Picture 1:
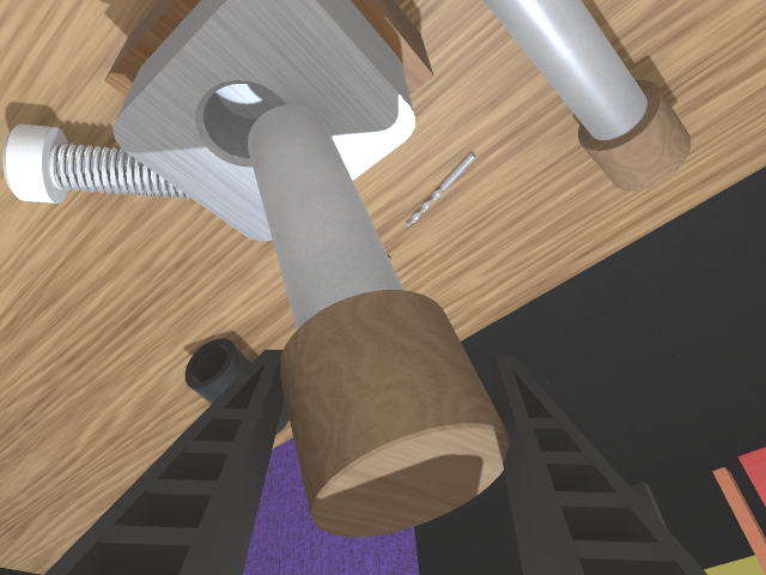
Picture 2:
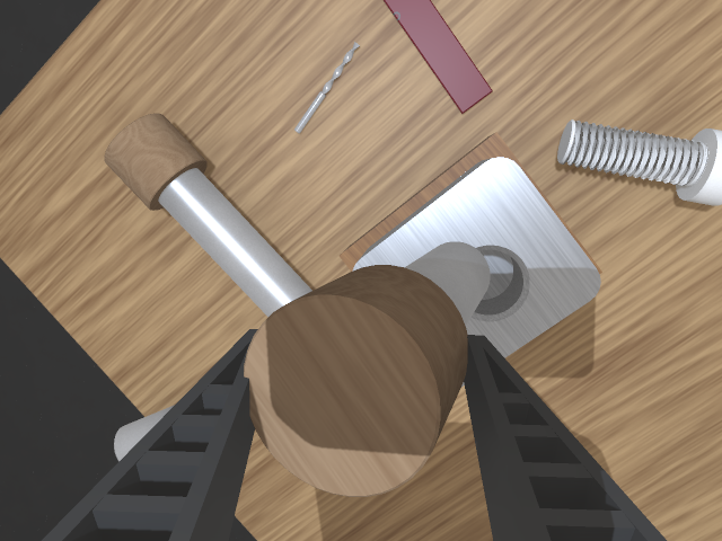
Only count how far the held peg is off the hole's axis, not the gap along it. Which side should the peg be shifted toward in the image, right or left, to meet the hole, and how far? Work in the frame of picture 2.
Right, 12.3 mm
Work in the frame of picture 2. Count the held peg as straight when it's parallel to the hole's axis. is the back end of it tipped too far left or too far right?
left
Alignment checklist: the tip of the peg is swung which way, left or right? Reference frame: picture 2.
right
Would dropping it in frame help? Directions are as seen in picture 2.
Yes
